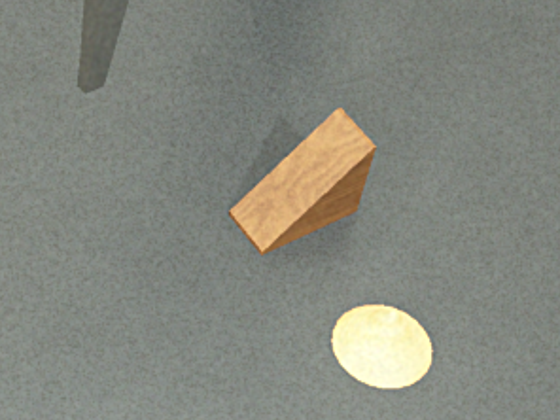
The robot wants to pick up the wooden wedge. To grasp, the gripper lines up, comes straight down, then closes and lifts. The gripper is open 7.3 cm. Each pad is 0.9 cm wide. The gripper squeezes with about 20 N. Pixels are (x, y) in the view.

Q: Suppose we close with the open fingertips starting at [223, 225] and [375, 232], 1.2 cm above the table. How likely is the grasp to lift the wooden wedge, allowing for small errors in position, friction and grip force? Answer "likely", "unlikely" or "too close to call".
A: unlikely
